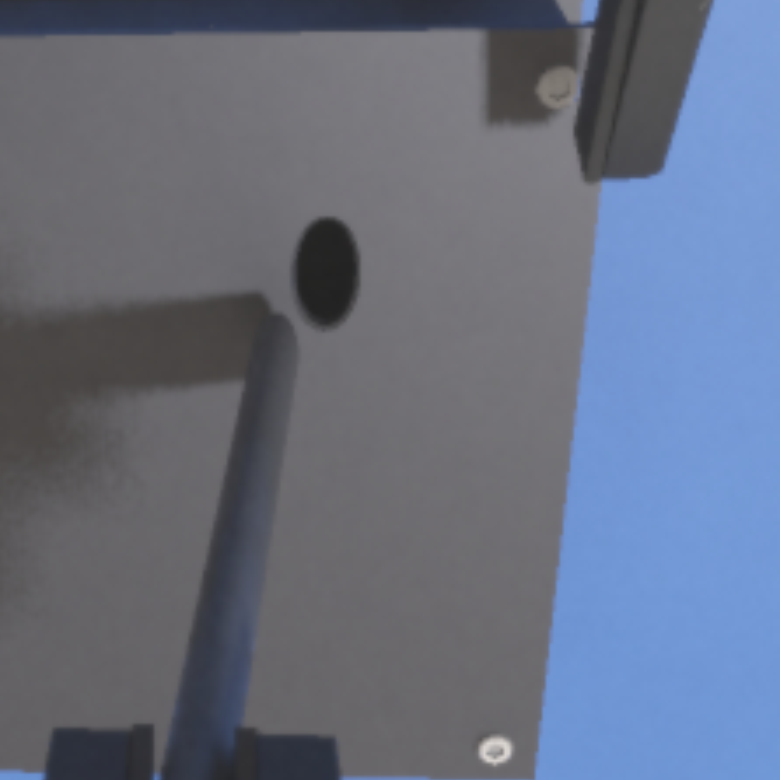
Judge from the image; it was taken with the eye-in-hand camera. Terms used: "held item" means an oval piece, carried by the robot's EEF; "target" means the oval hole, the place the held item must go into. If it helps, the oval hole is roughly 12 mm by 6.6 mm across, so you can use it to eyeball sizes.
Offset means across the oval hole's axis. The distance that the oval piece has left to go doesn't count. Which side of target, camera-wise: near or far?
Far.
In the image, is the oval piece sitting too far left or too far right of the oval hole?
Left
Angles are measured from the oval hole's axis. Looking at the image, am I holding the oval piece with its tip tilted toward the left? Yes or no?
No
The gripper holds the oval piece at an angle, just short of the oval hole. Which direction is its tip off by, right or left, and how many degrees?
Right, 3 degrees
